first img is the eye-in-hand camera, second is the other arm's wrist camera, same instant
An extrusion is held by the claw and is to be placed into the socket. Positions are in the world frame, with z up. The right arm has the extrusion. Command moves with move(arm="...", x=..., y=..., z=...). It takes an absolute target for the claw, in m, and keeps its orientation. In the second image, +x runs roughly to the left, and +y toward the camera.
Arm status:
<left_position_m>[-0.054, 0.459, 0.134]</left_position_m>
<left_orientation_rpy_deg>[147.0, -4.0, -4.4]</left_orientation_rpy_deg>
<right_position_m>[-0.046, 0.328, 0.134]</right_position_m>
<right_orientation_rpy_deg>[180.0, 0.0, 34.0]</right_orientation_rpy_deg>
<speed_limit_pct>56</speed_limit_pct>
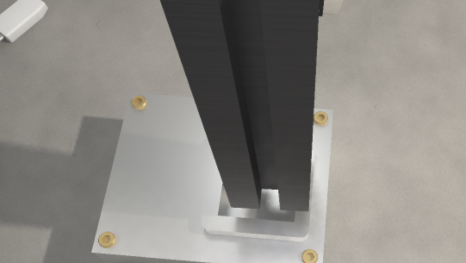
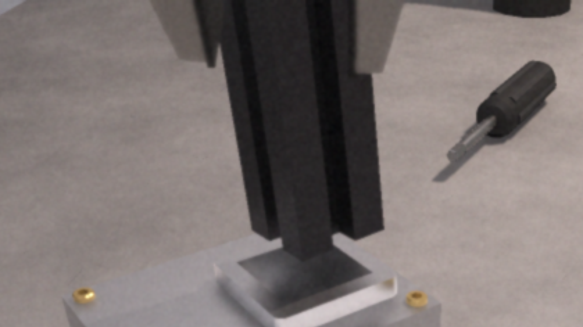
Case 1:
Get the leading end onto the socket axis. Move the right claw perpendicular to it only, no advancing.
move(arm="right", x=-0.041, y=0.331, z=0.134)
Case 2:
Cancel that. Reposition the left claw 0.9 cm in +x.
move(arm="left", x=-0.045, y=0.459, z=0.134)
